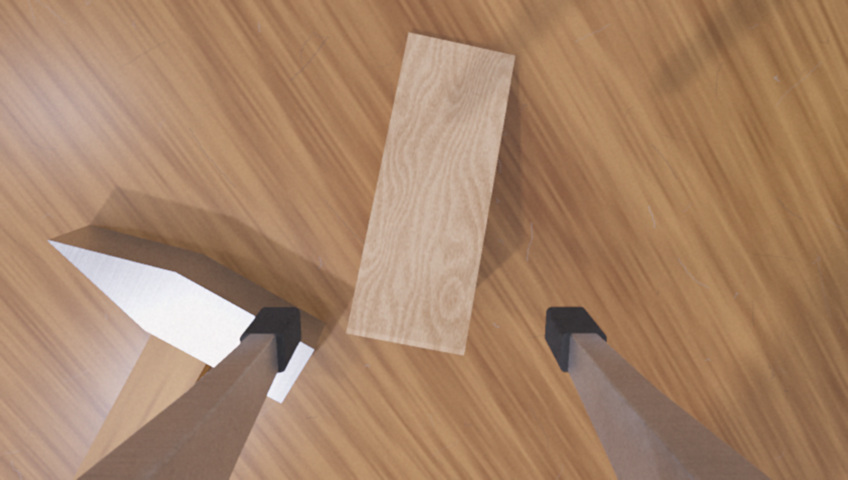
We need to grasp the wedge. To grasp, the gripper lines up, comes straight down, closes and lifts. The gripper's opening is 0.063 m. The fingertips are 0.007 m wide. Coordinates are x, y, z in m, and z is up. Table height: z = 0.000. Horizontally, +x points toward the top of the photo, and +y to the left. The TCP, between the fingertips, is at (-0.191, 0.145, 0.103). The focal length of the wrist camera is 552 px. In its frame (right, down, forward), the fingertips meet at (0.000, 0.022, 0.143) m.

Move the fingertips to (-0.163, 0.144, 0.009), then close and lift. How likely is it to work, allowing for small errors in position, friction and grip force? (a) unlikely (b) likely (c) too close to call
b

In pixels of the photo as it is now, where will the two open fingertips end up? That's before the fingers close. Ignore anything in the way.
(348, 172) and (502, 172)

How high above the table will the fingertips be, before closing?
0.009 m
